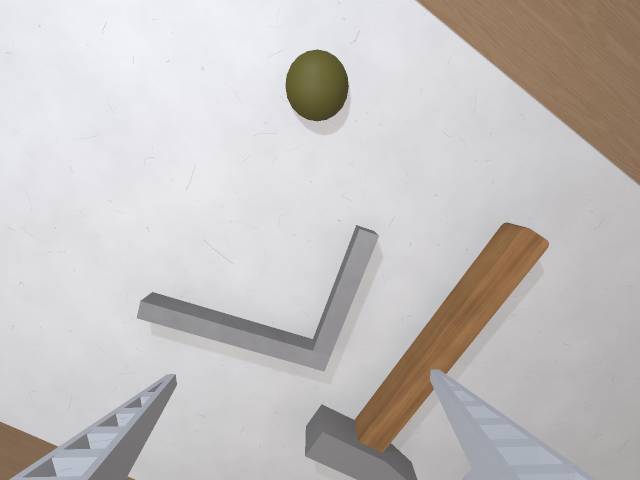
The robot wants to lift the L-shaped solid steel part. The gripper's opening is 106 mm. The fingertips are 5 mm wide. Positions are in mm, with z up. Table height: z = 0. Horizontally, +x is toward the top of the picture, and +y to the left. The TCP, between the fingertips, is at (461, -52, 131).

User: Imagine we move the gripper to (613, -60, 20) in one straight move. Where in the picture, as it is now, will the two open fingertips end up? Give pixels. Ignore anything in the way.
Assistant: (239, 67) and (396, 68)

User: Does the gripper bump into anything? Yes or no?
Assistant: No

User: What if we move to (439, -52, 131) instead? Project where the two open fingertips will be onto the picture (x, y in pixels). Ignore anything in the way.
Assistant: (182, 423) and (425, 418)

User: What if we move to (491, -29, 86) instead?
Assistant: (166, 273) and (360, 271)

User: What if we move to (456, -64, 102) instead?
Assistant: (227, 347) and (429, 344)

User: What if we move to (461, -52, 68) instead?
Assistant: (223, 307) and (390, 305)

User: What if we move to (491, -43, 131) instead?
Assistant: (143, 314) and (414, 310)

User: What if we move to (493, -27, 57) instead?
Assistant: (185, 254) and (350, 253)

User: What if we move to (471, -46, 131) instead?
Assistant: (159, 358) and (418, 354)

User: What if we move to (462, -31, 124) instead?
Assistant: (134, 366) and (376, 362)
